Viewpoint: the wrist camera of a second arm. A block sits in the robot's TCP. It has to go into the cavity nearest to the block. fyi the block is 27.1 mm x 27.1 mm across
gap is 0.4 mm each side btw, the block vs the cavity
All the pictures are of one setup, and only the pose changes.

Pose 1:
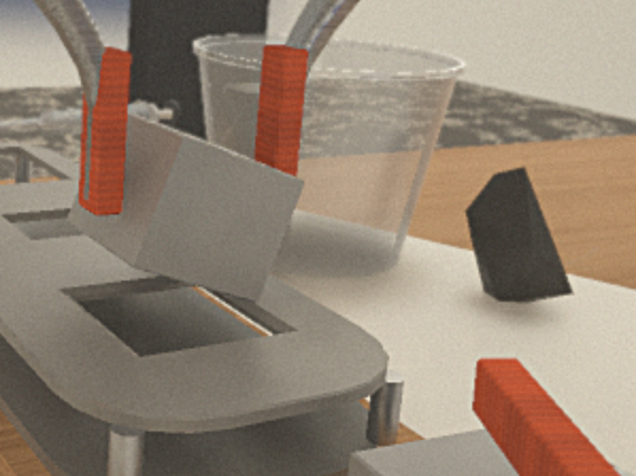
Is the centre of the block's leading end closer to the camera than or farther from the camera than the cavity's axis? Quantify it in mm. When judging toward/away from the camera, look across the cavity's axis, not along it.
Farther, 4.8 mm

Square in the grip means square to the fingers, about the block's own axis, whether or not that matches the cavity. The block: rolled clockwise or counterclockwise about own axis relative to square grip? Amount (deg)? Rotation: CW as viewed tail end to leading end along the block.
0°

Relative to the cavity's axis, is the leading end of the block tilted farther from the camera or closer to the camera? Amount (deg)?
Closer, 11°

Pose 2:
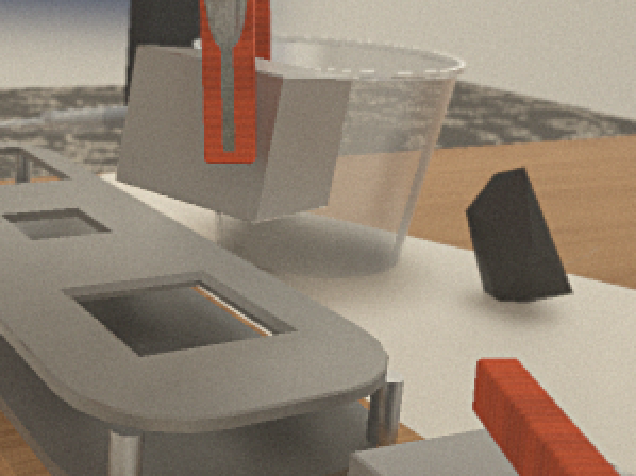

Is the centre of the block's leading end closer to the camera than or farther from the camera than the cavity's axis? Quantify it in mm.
Closer, 0.6 mm

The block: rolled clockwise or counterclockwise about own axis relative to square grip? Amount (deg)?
Clockwise, 25°

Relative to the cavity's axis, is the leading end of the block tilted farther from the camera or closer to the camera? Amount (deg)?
Closer, 4°

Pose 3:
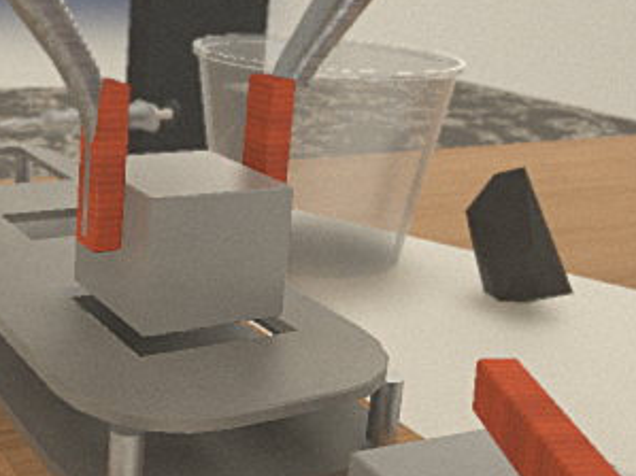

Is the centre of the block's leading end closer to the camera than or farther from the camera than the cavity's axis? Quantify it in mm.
0.0 mm

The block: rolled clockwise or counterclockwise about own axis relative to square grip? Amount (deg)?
0°

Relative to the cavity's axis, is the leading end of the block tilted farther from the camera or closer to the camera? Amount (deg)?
0°

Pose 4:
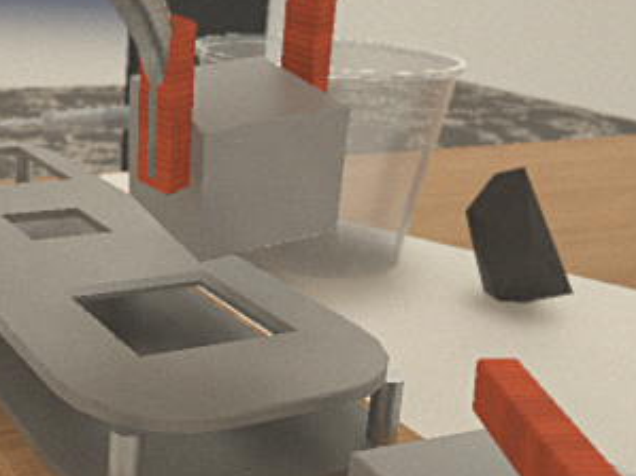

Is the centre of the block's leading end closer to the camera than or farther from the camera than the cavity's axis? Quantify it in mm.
Farther, 5.1 mm

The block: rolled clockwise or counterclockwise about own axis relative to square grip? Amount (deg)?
Clockwise, 18°

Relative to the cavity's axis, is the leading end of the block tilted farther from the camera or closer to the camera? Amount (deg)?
Farther, 12°
